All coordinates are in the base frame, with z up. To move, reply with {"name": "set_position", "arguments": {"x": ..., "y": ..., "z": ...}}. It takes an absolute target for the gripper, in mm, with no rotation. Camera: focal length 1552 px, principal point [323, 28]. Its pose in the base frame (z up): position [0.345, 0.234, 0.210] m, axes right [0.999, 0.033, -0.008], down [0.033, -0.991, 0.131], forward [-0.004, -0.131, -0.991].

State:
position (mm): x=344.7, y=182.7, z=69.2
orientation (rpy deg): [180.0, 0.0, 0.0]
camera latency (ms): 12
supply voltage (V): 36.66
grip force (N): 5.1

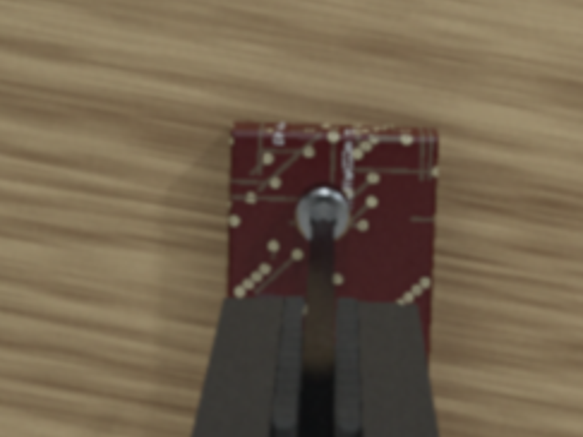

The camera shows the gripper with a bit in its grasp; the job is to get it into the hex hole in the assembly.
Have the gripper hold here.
{"name": "set_position", "arguments": {"x": 344.7, "y": 182.7, "z": 69.2}}
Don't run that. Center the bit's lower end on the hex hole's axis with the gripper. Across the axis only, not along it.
{"name": "set_position", "arguments": {"x": 344.7, "y": 182.7, "z": 69.2}}
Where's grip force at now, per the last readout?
5.1 N
